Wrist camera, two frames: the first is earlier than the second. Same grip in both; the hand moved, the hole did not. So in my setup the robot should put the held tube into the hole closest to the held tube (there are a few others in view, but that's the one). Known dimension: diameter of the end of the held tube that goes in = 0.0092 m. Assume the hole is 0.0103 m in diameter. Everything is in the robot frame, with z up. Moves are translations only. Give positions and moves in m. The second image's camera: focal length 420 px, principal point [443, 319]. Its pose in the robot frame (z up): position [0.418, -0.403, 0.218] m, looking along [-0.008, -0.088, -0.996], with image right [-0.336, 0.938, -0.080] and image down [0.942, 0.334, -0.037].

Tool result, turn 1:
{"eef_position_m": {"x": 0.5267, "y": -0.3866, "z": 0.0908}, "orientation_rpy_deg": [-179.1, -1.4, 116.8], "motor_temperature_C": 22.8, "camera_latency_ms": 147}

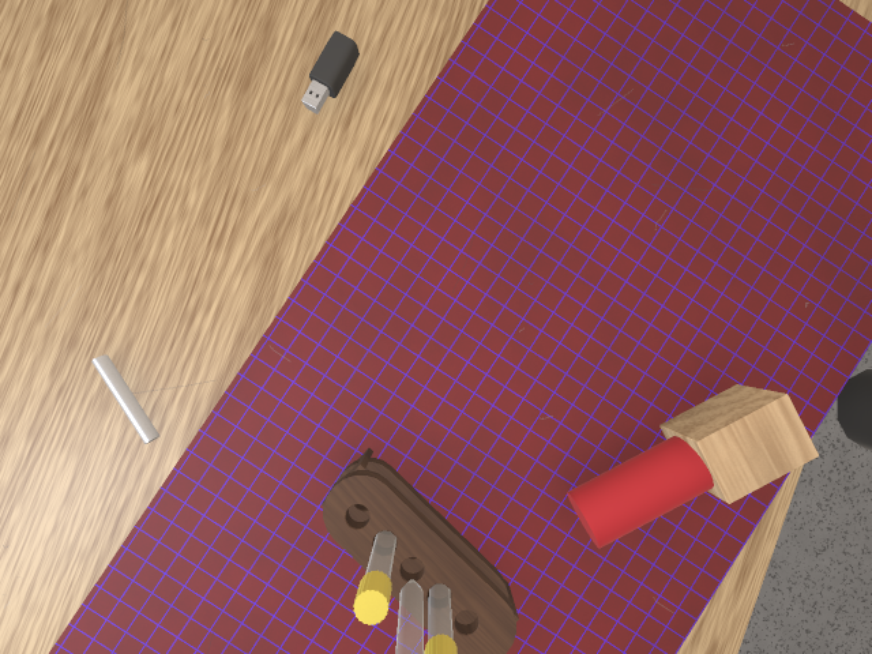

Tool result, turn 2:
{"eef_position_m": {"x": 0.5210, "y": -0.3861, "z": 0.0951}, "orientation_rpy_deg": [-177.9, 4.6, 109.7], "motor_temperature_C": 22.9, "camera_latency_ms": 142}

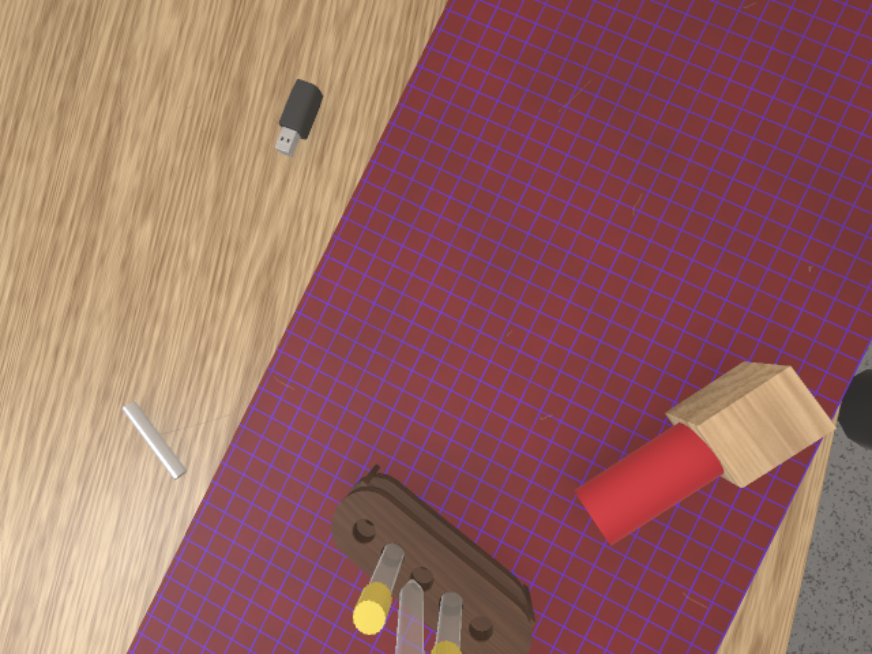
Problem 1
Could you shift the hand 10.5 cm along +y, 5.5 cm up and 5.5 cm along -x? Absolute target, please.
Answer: {"x": 0.4660, "y": -0.2811, "z": 0.1501}
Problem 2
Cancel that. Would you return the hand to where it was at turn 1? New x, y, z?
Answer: {"x": 0.5267, "y": -0.3866, "z": 0.0908}
